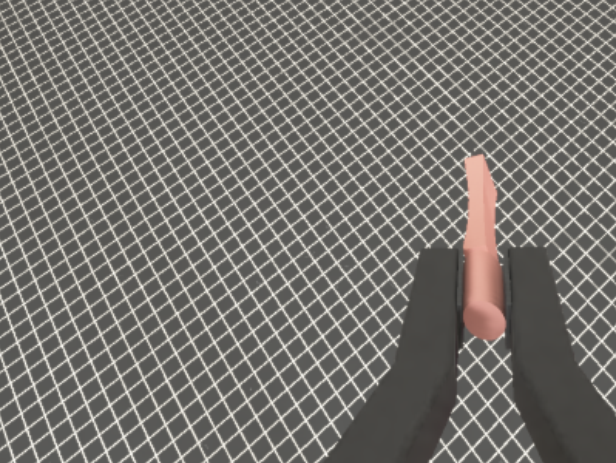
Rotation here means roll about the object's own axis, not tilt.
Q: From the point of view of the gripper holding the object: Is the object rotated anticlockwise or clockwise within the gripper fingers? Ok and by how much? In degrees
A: 16 deg anticlockwise
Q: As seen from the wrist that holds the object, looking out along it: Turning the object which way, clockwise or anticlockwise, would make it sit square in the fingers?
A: Clockwise
